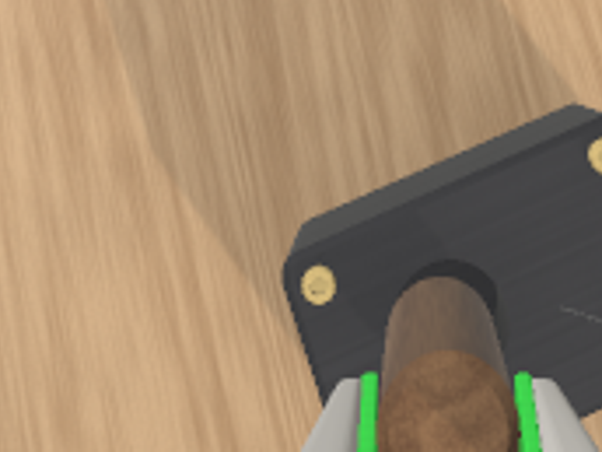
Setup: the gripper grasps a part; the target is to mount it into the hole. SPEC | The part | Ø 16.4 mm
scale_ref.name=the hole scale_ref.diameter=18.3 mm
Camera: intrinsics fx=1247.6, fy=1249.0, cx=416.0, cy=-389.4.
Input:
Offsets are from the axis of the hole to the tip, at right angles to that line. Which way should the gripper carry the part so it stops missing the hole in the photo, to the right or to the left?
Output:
It should carry it to the right.

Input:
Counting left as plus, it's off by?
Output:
1.8 mm

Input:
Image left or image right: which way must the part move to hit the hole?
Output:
Image right

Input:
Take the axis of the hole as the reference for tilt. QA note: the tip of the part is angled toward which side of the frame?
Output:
Right
